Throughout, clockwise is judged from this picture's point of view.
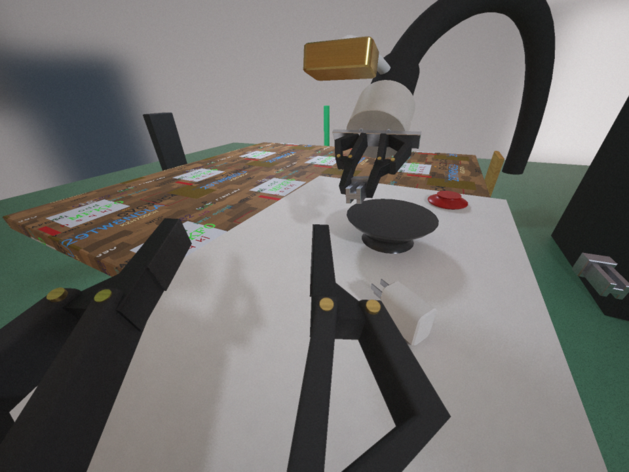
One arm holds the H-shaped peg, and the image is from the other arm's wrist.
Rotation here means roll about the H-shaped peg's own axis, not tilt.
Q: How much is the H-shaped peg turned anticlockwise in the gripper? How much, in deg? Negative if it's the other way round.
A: 6
